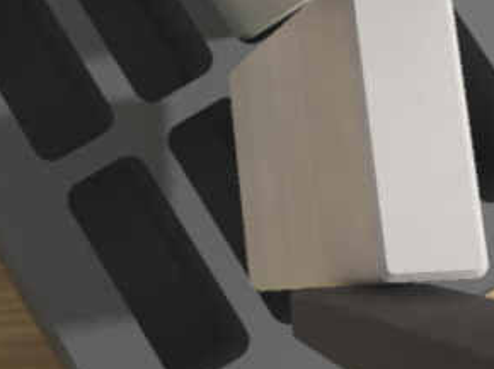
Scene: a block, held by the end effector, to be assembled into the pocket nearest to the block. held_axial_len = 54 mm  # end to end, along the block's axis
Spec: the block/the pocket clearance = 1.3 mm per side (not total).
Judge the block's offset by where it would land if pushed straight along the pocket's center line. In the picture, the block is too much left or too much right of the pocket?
Too much left

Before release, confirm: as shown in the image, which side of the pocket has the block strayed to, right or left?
Left

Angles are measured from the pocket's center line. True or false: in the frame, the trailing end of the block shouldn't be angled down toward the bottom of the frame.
False

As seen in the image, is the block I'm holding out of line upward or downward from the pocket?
upward

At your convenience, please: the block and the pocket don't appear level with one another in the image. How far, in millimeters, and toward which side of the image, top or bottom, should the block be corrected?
Toward the bottom, 3.5 mm

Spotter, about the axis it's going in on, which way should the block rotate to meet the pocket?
Counterclockwise

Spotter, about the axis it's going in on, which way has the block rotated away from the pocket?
Clockwise

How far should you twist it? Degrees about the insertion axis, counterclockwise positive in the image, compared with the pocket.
+27
